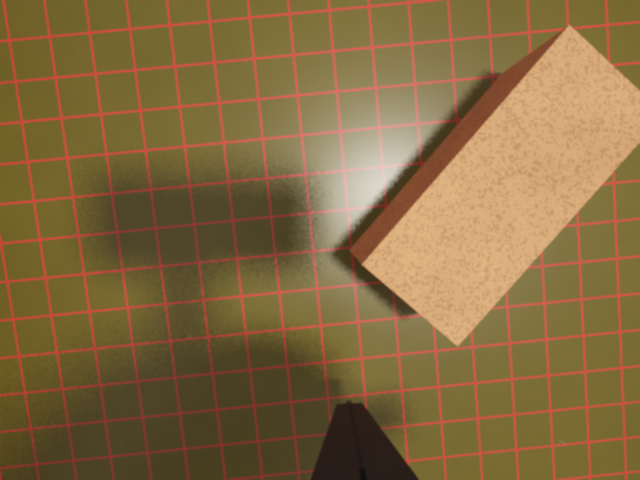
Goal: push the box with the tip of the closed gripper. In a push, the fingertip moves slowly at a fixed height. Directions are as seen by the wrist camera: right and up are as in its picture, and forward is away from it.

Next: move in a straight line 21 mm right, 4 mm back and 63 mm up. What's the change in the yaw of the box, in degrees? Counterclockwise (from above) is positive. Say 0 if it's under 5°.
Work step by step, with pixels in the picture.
The push goes from (349, 413) to (417, 222).
In the picture, it goes mostly up.
The center of mass is at (482, 192).
The push's line passes left of the center of mass.
Pushing up, left of the center of mass, turns it clockwise.
Answer: -12
